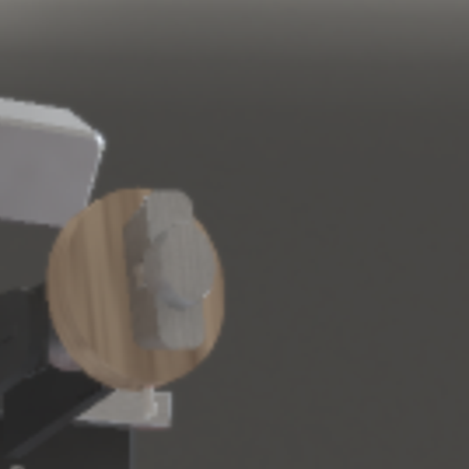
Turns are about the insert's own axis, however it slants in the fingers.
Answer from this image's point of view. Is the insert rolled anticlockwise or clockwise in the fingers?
anticlockwise
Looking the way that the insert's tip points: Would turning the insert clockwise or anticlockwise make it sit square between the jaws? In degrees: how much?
5.2° anticlockwise
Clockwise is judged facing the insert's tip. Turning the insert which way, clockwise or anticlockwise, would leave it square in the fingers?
clockwise
